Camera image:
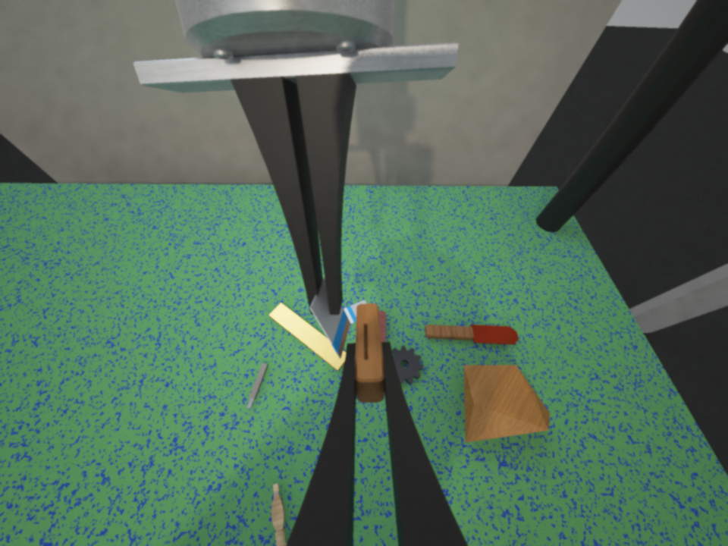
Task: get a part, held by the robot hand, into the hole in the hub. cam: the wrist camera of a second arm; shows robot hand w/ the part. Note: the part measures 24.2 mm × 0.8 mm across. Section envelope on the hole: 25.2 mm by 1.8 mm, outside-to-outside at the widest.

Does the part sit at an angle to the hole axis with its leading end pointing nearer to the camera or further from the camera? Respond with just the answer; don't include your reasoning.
nearer
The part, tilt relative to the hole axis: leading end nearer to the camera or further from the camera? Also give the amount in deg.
nearer, 3°
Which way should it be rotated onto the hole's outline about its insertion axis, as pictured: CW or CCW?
CCW
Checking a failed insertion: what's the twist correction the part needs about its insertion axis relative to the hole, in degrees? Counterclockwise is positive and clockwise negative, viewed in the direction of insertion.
9°
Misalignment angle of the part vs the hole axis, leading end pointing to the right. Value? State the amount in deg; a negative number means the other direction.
18
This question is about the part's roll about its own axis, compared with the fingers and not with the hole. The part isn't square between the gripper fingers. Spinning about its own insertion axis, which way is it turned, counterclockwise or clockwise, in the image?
clockwise
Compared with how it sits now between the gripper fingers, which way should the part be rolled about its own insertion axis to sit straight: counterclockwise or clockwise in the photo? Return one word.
counterclockwise
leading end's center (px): (345,339)
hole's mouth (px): (365,339)
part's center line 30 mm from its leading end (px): (320,294)
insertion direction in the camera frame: [0.03, 0.85, 0.53]
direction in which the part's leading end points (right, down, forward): [0.35, 0.81, 0.48]
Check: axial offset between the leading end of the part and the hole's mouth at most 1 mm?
yes
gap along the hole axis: 0.8 mm
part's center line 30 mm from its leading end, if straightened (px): (340,291)
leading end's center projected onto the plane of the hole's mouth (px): (345,340)
